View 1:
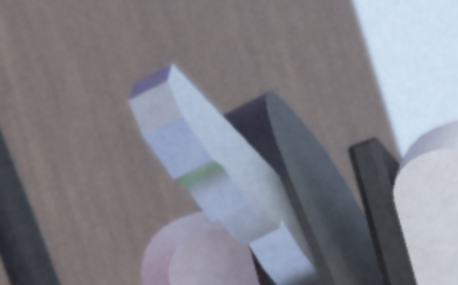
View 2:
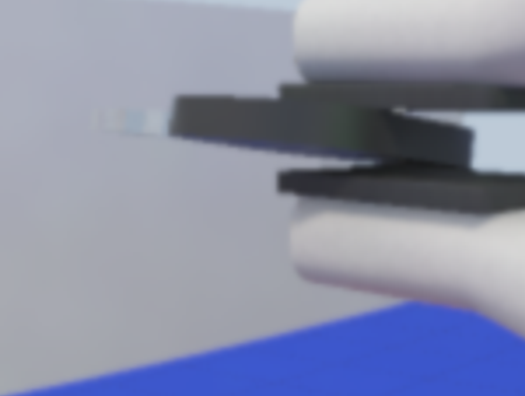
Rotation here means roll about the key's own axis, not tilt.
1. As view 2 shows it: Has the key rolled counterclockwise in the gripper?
no
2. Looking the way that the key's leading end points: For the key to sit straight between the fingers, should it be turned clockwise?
no
